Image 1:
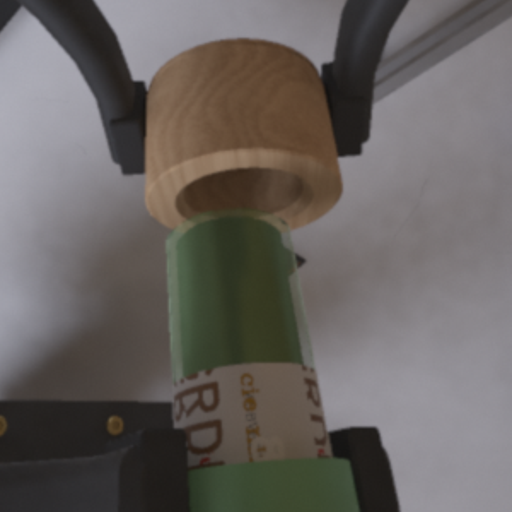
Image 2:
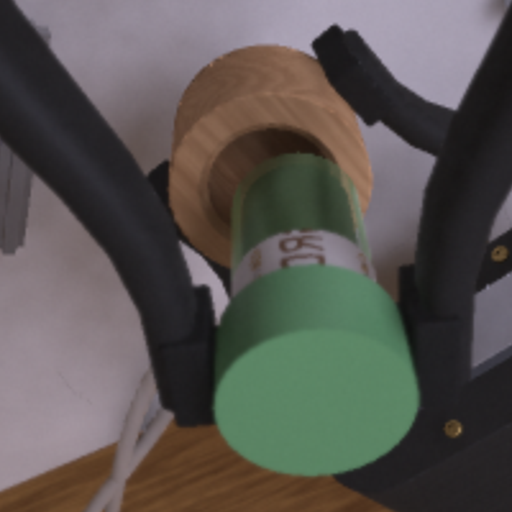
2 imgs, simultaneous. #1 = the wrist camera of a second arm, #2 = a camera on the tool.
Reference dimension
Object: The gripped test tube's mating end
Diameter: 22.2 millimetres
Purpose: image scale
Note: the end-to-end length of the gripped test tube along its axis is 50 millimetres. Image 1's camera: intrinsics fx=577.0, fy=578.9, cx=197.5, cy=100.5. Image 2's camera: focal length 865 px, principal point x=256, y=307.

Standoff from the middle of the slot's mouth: 7 mm
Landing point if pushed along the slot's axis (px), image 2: x=292, y=187
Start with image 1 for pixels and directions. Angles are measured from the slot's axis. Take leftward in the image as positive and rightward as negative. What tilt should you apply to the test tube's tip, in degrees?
-2°
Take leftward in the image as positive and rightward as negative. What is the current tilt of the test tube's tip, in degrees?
2°
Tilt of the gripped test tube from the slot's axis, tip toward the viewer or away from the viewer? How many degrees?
Away, 1°
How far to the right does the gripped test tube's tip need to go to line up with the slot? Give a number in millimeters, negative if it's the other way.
3
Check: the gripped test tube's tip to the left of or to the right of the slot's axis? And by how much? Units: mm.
Left, 3 mm
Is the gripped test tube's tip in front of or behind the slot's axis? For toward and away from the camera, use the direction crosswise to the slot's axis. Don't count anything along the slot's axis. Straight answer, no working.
In front
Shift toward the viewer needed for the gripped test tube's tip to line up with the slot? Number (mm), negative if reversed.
-2
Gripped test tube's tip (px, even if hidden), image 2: x=295, y=206
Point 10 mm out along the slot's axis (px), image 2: x=273, y=217
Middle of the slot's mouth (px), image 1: x=243, y=201
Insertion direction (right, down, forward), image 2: [-0.03, -0.58, 0.81]
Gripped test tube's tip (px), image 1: x=227, y=233
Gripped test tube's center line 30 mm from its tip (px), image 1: x=249, y=422
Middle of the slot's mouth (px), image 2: x=270, y=190
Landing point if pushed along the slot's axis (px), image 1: x=225, y=197
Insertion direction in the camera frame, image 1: [-0.04, -0.81, 0.59]
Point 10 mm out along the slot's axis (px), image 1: x=248, y=252
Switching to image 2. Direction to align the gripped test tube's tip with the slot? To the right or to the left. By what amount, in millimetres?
Left, 4 mm
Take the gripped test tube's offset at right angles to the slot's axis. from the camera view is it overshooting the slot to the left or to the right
to the right
